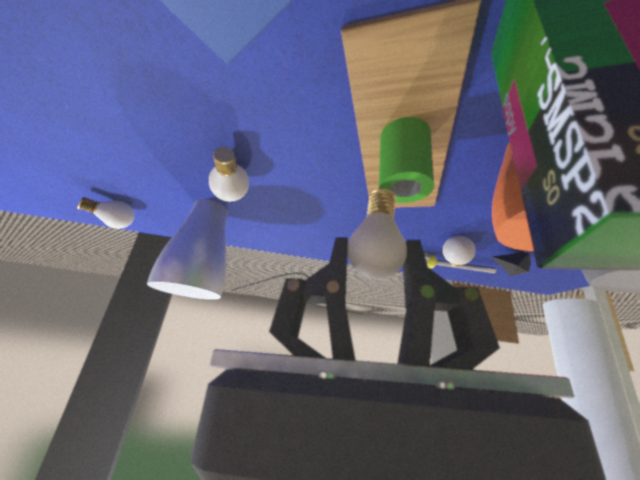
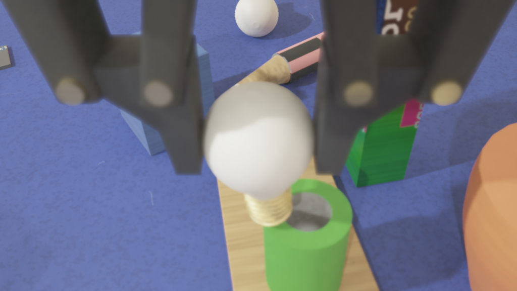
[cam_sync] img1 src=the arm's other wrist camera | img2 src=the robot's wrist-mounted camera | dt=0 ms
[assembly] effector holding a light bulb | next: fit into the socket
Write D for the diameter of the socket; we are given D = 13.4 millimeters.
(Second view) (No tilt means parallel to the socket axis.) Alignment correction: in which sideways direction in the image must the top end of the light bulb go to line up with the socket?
Right
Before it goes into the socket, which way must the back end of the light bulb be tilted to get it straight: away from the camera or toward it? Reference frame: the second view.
The back end must be tilted 4.8° away from the camera.
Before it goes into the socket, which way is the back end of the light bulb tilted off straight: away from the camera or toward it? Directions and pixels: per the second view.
The back end is tilted 4.8° toward the camera.
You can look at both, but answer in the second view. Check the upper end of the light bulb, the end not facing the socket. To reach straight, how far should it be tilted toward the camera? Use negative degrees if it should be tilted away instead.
-4.8°
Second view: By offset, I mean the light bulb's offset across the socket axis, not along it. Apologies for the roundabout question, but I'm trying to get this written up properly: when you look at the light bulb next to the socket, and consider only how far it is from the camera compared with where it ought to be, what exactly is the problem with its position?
It's too close to the camera
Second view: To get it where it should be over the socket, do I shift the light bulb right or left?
right
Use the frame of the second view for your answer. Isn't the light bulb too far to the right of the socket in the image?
No
